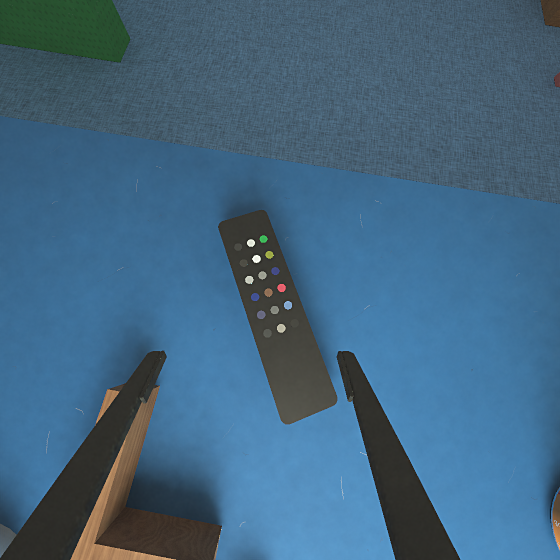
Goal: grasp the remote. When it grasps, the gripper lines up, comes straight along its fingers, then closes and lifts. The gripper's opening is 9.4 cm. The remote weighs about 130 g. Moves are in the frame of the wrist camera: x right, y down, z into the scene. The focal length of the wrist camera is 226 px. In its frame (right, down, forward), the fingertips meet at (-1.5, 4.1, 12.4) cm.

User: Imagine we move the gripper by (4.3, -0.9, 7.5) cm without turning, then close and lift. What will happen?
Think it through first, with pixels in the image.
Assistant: Open fingertips: (258, 315) and (364, 315)
Their height above the table: 1.0 cm
Way in: a finger hits the remote at (256, 331).
Answer: A finger hits the remote on the way in.

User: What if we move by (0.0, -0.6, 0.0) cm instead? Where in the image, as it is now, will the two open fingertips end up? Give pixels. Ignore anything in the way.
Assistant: (165, 341) and (337, 341)

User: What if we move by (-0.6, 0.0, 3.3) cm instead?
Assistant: (181, 337) and (316, 337)

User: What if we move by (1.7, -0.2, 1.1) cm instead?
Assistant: (203, 344) and (359, 344)

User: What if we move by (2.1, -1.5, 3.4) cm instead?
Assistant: (221, 315) and (354, 316)

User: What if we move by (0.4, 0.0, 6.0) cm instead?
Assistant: (207, 329) and (323, 329)

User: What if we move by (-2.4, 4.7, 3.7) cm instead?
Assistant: (159, 402) and (291, 401)

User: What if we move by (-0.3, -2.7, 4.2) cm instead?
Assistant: (191, 297) and (318, 298)

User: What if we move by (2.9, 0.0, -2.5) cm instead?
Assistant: (202, 372) and (415, 372)
